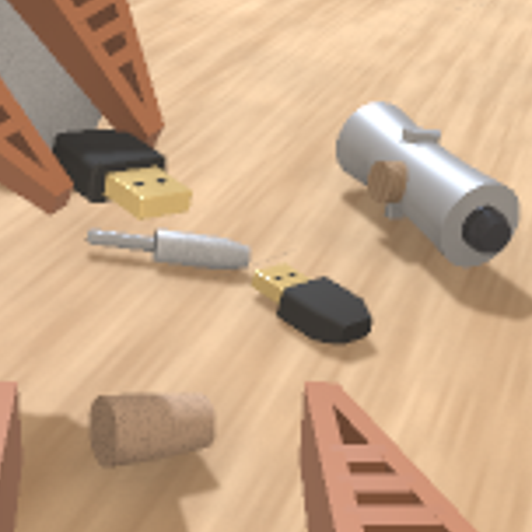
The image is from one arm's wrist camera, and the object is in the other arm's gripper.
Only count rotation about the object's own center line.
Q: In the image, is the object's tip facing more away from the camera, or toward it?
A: toward
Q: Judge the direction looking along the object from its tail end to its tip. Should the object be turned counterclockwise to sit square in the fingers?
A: no
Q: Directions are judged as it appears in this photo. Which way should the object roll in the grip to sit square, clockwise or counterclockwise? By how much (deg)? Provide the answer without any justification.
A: counterclockwise, 28°
